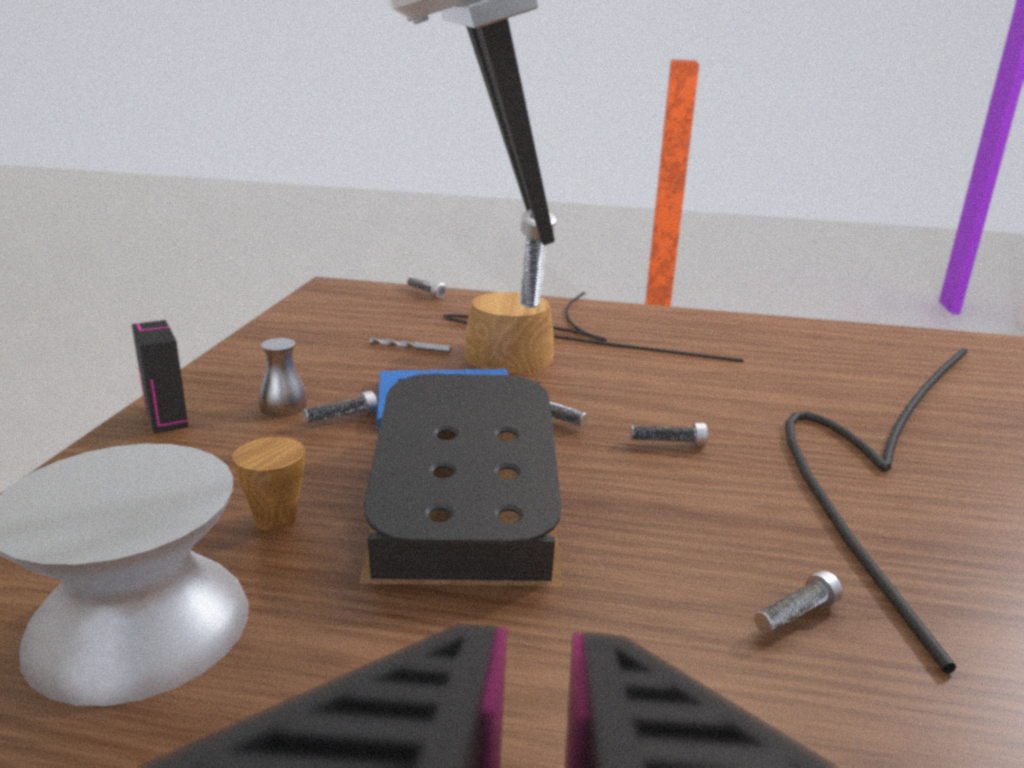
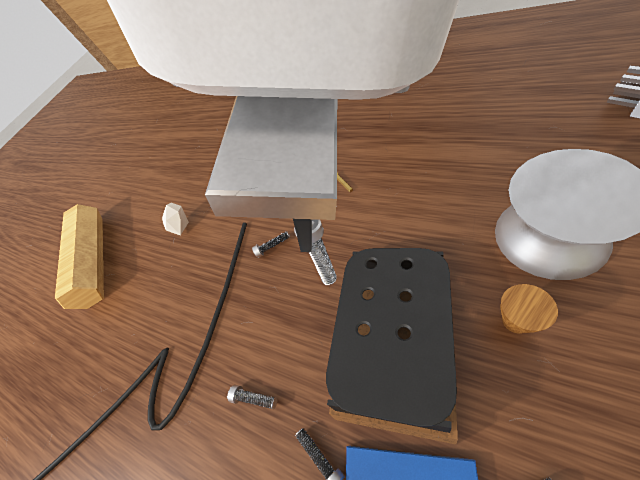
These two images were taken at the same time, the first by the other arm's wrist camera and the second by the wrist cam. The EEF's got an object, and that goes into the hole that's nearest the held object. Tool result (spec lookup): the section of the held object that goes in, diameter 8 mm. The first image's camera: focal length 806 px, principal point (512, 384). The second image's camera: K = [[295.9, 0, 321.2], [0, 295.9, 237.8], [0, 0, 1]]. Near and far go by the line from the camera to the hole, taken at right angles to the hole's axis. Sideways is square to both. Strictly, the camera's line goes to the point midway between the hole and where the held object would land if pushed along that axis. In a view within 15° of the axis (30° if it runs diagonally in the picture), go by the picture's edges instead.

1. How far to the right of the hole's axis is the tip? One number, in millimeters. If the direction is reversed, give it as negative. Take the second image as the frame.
-5.3
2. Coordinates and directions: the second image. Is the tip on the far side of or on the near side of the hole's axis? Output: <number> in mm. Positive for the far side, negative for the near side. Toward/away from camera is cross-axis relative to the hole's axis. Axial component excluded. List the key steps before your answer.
The second image: tip at (329, 279), hole at (363, 328)
The first image: tip at (529, 302), hole at (506, 433)
Let g be the gap along the axis, d the offset away from the second image's camera, and s the offset to the right in the second image
s ≈ -5.3 mm
In the second image it looks 29.0 mm out along the axis: 0.4 g + 0.91 d + 0.03 s = 29.0
In the first image it looks 51.5 mm out along the axis: 0.82 g - 0.47 d - 0.33 s = 51.5
Solving: g = 63.1 mm, d = 4.3 mm
Final answer: +4.3
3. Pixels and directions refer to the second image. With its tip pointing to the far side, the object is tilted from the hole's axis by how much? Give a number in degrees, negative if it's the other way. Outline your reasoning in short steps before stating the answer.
If it were straight, the object would be seen about 35° from end-on
It's seen about 43° from end-on
Its tail end leans 43 - 35 = 8° to the far side, so its tip points to the near side
Final answer: -8
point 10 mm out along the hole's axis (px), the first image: (507, 414)
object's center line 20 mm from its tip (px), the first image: (534, 258)
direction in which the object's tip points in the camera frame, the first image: [-0.07, 0.77, 0.64]
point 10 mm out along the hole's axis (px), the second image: (360, 322)
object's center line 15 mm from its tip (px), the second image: (321, 259)
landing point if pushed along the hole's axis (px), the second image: (353, 326)
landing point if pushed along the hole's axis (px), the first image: (522, 435)
